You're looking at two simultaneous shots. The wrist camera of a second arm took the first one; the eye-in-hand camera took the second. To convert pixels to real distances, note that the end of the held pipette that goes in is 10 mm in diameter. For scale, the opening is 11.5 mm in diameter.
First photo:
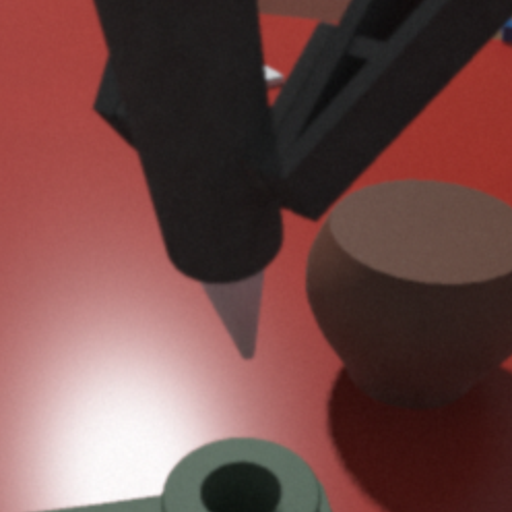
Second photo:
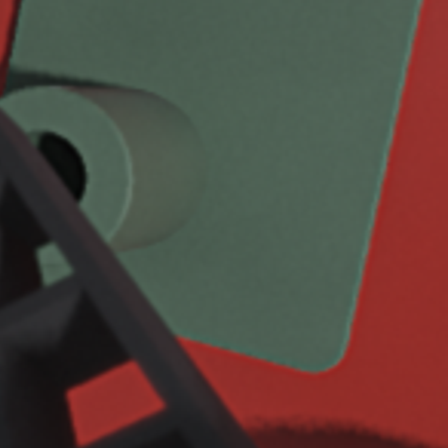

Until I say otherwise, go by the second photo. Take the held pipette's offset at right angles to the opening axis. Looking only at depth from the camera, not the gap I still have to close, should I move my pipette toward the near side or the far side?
Toward the far side.

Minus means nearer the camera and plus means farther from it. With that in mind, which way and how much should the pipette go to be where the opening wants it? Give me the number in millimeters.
+9.7 mm

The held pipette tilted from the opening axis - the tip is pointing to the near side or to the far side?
near side

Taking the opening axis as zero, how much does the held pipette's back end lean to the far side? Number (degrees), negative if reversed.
10.9

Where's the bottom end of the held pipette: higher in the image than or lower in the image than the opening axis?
lower

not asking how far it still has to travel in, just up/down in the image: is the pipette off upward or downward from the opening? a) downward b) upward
a

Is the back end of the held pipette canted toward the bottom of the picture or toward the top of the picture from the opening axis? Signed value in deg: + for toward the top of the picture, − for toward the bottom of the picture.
14.3

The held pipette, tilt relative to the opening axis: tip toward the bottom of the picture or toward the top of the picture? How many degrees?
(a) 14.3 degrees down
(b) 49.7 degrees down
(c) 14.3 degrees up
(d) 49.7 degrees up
a
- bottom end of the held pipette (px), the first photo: (248, 354)
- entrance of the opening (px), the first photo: (241, 491)
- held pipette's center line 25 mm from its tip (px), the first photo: (223, 231)
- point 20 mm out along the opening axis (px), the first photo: (240, 382)
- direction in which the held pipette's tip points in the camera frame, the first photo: [0.08, 0.56, 0.82]
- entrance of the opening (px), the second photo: (40, 176)
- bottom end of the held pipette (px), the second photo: (88, 232)
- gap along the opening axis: 14.8 mm
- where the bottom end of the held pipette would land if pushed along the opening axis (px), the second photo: (129, 224)
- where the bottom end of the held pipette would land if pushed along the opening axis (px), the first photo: (248, 430)

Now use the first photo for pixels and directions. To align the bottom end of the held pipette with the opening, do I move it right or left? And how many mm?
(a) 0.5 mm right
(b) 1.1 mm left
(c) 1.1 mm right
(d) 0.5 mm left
b

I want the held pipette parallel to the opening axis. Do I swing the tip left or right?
left

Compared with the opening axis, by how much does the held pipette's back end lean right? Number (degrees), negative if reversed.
-6.6
